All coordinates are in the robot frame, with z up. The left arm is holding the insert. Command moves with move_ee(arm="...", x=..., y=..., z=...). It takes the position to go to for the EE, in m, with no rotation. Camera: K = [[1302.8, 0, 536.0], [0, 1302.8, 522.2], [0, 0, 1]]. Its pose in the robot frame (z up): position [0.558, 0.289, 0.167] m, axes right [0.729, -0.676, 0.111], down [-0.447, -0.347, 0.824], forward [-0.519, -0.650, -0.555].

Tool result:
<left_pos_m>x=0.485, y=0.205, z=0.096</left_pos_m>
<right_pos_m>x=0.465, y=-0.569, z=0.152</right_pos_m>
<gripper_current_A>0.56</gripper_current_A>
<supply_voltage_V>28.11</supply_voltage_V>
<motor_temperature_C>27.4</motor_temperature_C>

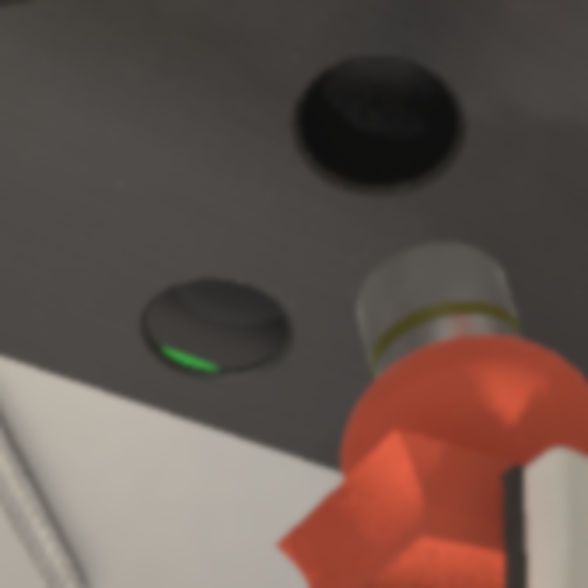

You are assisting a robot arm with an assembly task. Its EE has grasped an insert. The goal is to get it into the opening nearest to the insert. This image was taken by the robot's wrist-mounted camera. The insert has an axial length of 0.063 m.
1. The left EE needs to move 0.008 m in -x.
move_ee(arm="left", x=0.477, y=0.205, z=0.096)
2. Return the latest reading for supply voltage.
28.11 V
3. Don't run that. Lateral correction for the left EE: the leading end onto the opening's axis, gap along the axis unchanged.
move_ee(arm="left", x=0.484, y=0.210, z=0.096)
